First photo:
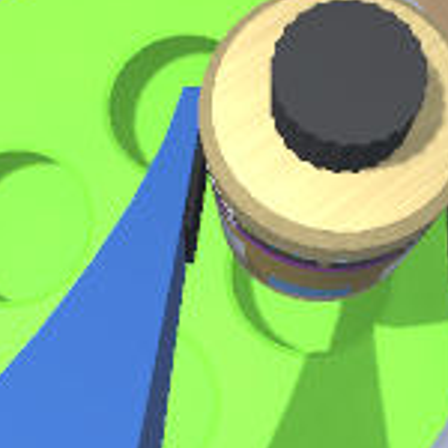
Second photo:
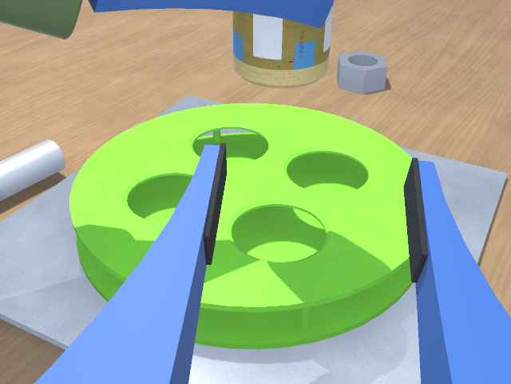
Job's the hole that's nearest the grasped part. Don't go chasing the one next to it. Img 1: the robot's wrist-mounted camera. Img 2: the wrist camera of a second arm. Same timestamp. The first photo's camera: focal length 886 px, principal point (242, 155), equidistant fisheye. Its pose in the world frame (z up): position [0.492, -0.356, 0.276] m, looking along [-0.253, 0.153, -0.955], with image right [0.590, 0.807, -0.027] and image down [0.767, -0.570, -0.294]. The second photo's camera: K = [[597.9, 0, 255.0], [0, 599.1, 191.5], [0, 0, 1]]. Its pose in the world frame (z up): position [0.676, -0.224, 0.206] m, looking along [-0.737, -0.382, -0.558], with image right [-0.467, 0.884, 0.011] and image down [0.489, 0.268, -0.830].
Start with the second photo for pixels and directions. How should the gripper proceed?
It's lined up and straight, so slide it straight in.
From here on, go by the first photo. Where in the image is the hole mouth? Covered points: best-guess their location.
(312, 270)
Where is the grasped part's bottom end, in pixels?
(318, 204)
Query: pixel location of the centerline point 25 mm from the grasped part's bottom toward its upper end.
(327, 168)
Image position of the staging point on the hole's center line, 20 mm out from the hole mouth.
(316, 257)
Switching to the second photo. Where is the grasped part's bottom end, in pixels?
(280, 70)
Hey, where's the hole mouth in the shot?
(278, 228)
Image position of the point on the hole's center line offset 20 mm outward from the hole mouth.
(280, 194)
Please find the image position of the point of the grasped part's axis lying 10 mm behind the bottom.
(281, 47)
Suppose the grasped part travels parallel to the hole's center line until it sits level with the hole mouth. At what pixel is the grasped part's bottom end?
(274, 226)
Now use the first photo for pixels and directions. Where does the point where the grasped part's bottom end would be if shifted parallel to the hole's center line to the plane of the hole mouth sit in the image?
(302, 272)
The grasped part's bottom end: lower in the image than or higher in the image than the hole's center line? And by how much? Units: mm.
lower, 0.7 mm
